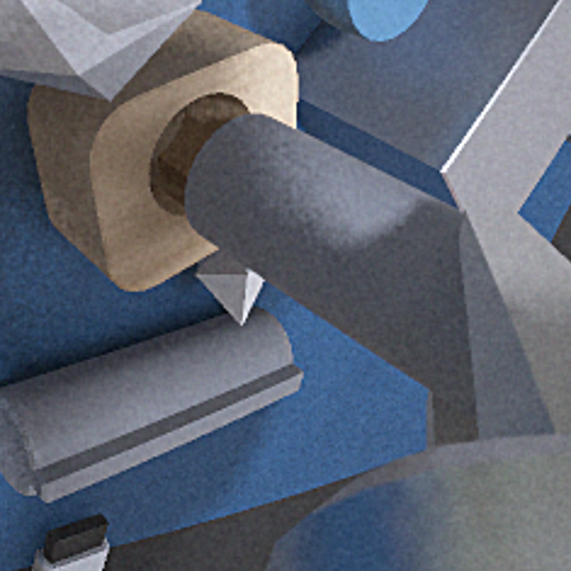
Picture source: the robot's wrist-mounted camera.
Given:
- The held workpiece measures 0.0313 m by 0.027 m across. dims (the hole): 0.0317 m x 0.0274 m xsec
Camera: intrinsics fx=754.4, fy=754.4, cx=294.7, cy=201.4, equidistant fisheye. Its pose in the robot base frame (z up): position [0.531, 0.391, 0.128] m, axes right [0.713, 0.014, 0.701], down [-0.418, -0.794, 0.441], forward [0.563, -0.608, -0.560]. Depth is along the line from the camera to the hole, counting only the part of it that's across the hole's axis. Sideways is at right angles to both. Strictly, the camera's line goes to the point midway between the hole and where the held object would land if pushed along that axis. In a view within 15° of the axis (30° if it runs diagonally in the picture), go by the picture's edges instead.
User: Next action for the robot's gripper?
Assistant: It's lined up and straight, so push it straight in.
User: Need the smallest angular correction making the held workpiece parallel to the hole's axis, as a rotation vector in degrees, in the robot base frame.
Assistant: [3, 0, 0]
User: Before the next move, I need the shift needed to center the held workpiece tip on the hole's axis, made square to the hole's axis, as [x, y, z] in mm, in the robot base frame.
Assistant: [0.0, 0.0, 0.0]
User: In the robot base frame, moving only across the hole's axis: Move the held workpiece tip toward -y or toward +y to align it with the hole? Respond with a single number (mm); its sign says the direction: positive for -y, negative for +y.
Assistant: 0.0
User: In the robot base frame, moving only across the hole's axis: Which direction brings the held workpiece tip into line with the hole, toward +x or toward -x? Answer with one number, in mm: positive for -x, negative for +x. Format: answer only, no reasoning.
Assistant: 0.0
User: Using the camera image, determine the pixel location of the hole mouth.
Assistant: (203, 155)
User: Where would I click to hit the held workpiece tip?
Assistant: (236, 176)
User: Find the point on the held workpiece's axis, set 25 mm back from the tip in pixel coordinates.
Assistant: (329, 231)
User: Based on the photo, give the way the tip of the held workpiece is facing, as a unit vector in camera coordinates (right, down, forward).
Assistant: [-0.70, -0.40, 0.59]
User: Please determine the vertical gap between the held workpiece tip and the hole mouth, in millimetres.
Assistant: 10.1
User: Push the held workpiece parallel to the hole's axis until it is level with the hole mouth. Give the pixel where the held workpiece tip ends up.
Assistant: (203, 155)
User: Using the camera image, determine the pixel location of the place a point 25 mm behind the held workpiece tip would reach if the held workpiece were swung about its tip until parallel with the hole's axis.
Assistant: (329, 236)
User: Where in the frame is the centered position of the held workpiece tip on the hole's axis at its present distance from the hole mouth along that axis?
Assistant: (236, 176)
